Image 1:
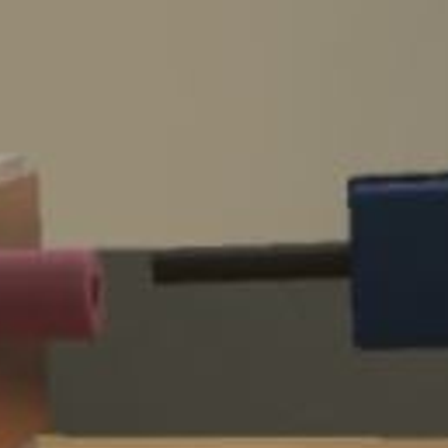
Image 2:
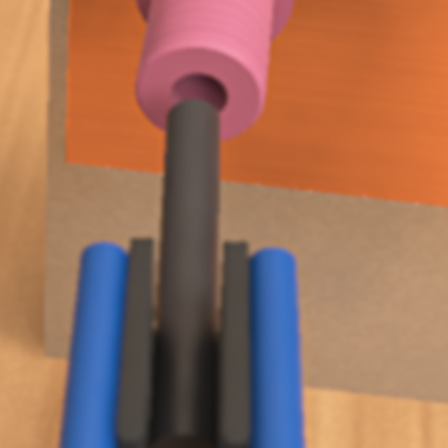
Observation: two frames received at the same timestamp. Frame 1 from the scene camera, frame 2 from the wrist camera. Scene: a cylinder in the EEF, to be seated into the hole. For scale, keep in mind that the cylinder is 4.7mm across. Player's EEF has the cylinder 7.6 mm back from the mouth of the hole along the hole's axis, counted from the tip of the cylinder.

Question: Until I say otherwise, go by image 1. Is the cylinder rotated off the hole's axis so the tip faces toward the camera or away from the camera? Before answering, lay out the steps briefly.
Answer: If it were straight, the cylinder would be seen about 81° from end-on
It's seen about 85° from end-on
Its tail end leans 85 - 81 = 4° away from the camera, so its tip points toward the camera
So: Toward
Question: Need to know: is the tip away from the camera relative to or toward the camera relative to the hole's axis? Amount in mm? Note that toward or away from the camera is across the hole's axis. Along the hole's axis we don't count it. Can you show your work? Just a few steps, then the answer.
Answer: Image 1: tip at (153, 266), hole at (95, 293)
Image 2: tip at (193, 120), hole at (199, 95)
Let g be the gap along the axis, d the offset away from image 1's camera, and s the offset downward in image 1
s ≈ -3.4 mm
In image 1 it looks 7.4 mm out along the axis: 0.98 g + 0.19 d = 7.4
In image 2 it looks -0.2 mm across the axis (right is positive): 1.0 d - 0.08 s = -0.2
Solving: g = 7.6 mm, d = -0.5 mm
So: Toward, 0.5 mm
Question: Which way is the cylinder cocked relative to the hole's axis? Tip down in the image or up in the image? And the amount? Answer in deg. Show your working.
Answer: Tip at (153, 266)
20 mm back along its center line: (316, 261)
If it were straight, that would be at (315, 262)
The difference has a component of 1.7 px up in the image
At about 7.96 px/mm, that's 1.7 / 7.96 = 0.2 mm
Its tail end leans asin(0.2 / 20) = 1° that way, so its tip points down in the image
So: Down, 1°
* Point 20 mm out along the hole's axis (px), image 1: (254, 290)
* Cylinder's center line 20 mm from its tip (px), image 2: (187, 291)
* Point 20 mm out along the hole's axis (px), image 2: (177, 250)
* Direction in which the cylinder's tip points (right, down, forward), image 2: [0.00, -0.62, 0.78]
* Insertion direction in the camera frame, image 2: [0.08, -0.62, 0.78]
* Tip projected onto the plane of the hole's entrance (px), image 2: (200, 66)
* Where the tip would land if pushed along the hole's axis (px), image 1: (94, 268)
